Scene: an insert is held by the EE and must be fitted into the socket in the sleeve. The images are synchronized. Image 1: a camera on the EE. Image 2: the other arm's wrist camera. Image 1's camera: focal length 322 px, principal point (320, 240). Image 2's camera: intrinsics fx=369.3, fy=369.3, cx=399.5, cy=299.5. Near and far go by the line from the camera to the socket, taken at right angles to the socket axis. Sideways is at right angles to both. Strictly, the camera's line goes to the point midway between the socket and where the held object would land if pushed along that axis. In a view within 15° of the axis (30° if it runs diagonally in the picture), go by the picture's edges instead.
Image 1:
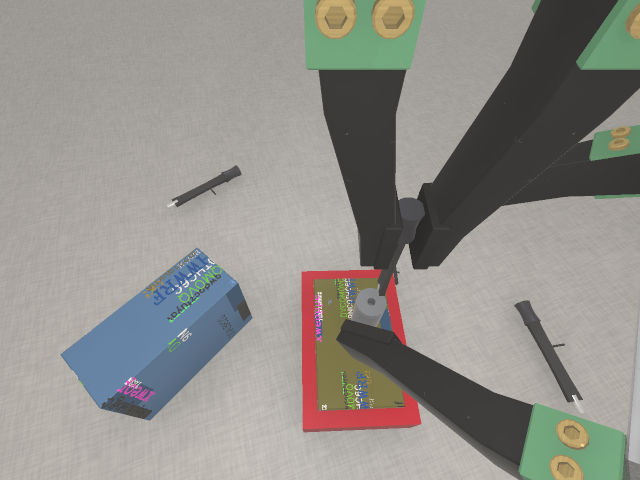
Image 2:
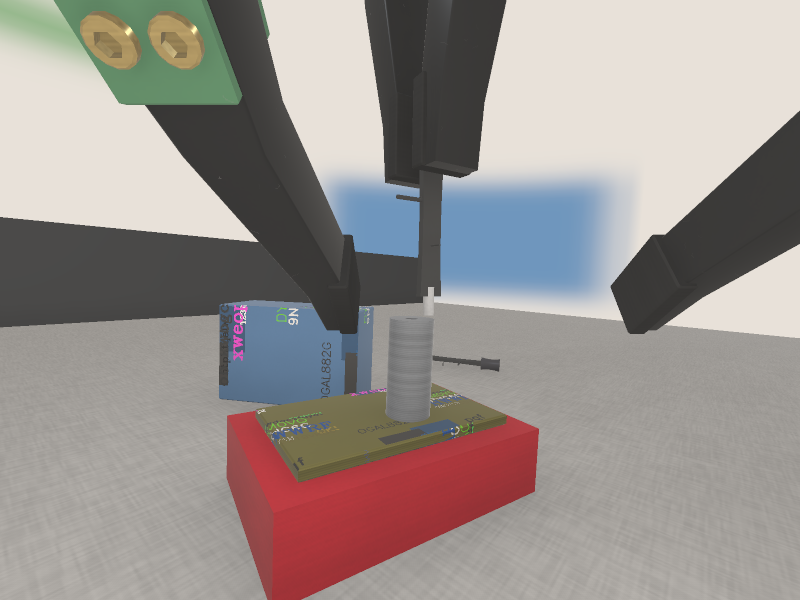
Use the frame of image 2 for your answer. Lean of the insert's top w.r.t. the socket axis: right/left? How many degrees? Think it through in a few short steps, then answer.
Bottom at (428, 315)
30 mm back along its center line: (430, 220)
If it were straight, that would be at (432, 220)
The difference has a component of 2.3 px left
At about 3.19 px/mm, that's 2.3 / 3.19 = 0.7 mm
Its top leans asin(0.7 / 30) = 1° that way, so its bottom points right
=> left, 1°
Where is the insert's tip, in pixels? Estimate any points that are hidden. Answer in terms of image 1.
(379, 293)
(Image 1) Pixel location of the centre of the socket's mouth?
(371, 301)
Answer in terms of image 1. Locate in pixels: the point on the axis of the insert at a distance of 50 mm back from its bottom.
(400, 235)
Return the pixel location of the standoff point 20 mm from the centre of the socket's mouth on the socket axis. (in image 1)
(378, 282)
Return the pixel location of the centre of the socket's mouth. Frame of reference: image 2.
(411, 318)
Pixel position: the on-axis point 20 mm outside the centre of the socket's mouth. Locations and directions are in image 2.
(414, 256)
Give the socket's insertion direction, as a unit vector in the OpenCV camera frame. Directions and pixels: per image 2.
[-0.04, 1.00, 0.07]
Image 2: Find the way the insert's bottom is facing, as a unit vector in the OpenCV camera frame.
[-0.02, 1.00, 0.06]
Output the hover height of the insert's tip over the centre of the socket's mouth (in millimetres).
1.5 mm
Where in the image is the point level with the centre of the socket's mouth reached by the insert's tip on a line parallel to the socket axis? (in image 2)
(428, 319)
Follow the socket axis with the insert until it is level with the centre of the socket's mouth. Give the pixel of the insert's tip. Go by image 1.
(378, 294)
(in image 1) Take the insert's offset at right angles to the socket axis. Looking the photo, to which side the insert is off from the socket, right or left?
Right
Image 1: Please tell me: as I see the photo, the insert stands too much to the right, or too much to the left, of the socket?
Too much to the right
